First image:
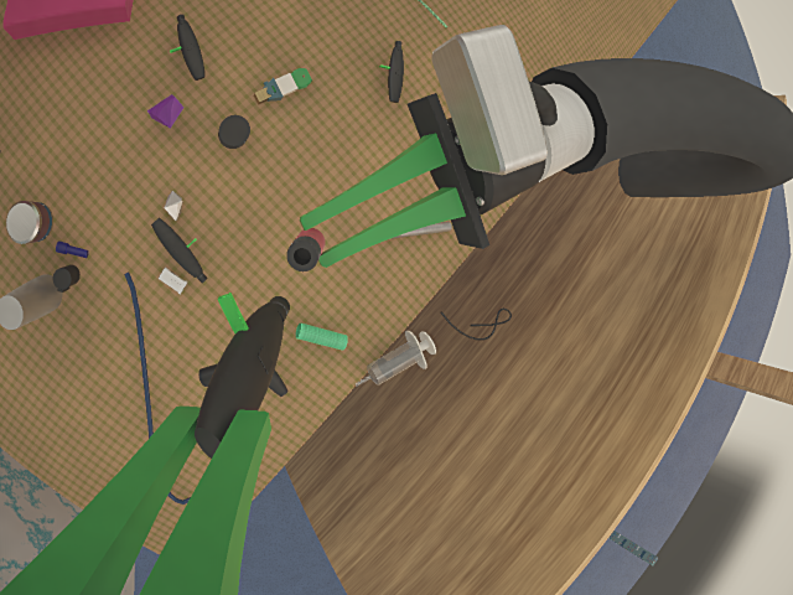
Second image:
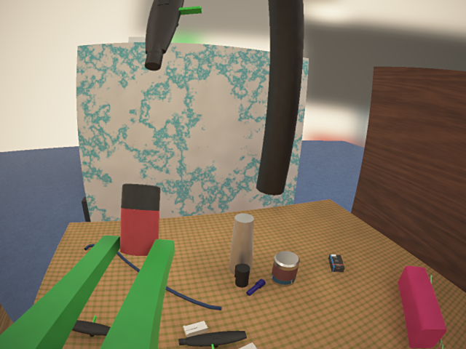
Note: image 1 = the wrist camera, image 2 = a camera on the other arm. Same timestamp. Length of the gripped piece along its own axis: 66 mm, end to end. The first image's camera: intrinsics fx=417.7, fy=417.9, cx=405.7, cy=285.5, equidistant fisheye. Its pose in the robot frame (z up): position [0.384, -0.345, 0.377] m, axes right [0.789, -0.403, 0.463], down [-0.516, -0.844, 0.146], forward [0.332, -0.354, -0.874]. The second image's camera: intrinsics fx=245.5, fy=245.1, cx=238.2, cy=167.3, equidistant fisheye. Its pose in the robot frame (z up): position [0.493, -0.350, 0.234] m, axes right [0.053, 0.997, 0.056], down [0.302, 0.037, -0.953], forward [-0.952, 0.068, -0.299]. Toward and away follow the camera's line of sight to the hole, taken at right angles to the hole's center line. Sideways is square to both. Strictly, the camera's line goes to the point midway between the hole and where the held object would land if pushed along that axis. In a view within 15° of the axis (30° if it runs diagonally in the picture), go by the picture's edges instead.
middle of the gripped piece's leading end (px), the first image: [279, 305]
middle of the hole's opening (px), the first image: [302, 256]
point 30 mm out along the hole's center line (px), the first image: [287, 281]
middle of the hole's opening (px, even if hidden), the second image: [141, 185]
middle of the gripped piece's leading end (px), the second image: [152, 66]
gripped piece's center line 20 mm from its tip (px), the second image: [160, 30]
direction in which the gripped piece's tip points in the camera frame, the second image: [-0.03, 0.99, -0.16]
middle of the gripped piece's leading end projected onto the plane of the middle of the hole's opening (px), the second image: [136, 185]
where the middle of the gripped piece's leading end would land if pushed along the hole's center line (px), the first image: [304, 260]

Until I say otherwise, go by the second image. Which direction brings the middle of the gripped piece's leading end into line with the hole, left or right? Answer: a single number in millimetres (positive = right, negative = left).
1.8

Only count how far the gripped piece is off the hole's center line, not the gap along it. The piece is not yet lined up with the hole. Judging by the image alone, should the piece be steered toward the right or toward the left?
Toward the right

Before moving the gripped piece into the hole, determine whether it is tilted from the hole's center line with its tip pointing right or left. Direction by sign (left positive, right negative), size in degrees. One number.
0

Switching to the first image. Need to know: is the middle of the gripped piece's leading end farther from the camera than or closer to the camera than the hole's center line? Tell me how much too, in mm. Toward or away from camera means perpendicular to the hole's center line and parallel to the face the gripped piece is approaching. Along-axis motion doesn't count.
0.8 mm farther
